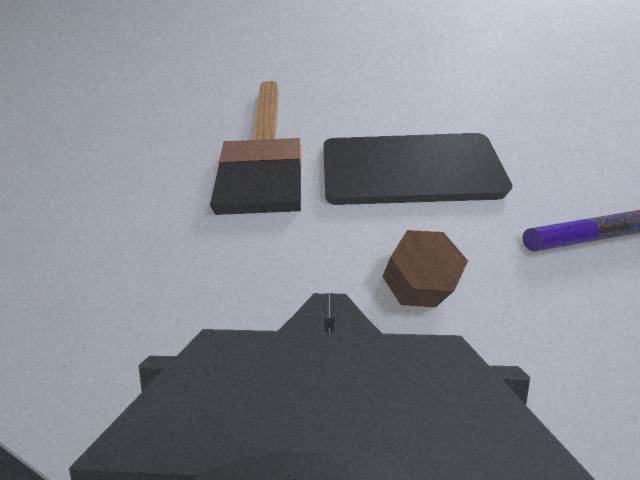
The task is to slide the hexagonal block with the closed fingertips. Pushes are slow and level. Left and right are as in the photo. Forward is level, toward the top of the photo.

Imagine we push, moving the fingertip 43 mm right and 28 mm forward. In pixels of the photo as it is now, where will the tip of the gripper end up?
[401, 260]

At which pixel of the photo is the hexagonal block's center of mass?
[421, 269]

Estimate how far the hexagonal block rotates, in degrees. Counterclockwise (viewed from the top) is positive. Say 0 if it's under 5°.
-17

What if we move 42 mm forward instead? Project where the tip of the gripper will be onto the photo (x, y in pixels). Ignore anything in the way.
[328, 241]

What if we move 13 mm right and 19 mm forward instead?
[350, 275]

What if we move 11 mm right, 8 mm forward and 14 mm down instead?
[347, 301]
